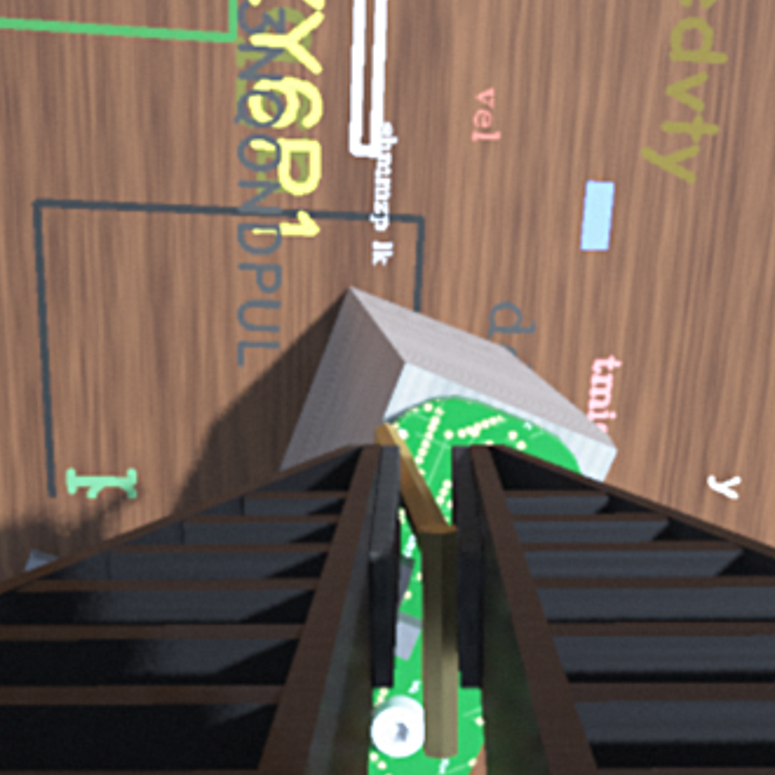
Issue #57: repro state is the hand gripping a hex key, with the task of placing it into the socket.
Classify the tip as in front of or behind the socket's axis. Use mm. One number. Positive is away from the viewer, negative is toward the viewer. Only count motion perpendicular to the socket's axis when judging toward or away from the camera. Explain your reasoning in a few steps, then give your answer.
Tip at (385, 435), socket at (397, 733)
Gap along the axis ≈ 13.9 mm
Pushed straight in, it lands at (393, 416)
Its miss has a component of 306.9 px toward the viewer
Scale that way ≈ 7.07 px/mm
Offset = 306.9 / 7.07 = 43.4 mm
Answer: -43.4
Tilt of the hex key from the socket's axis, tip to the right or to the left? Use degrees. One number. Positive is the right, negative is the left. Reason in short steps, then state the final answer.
Tip at (385, 435)
50 mm back along its center line: (437, 546)
If it were straight, that would be at (338, 542)
The difference has a component of 97.3 px to the right
At about 12.53 px/mm, that's 97.3 / 12.53 = 7.8 mm
Its back end leans asin(7.8 / 50) = 9° that way, so its tip points to the left
Answer: -9
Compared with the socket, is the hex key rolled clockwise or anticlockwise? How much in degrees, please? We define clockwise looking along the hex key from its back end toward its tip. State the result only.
23 deg anticlockwise
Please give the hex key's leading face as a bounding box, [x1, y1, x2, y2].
[374, 422, 397, 447]
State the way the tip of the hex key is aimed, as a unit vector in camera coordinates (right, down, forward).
[-0.11, -0.27, 0.96]
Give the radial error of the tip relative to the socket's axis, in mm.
44.6
